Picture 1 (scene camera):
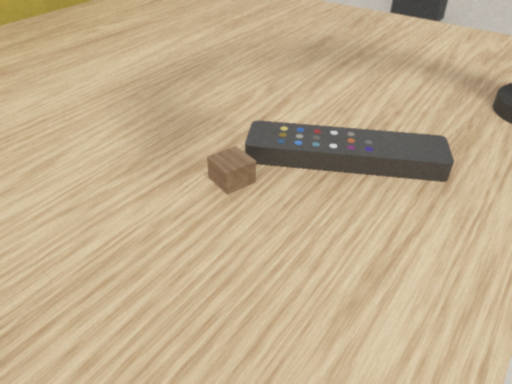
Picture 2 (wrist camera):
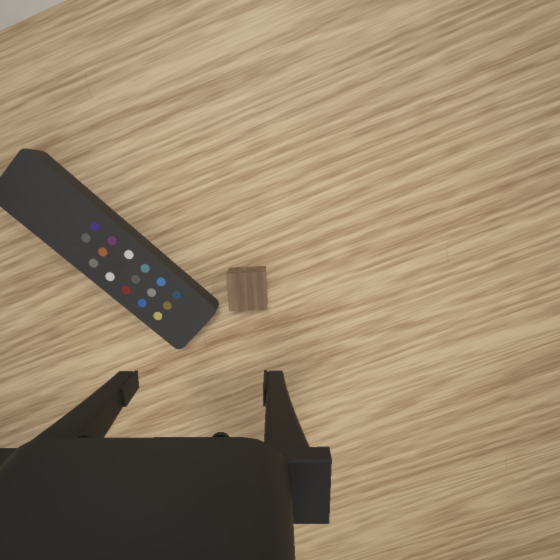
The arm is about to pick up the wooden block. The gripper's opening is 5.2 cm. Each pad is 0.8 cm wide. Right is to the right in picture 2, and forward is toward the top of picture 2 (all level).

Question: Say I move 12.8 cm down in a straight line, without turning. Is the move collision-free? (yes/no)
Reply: yes
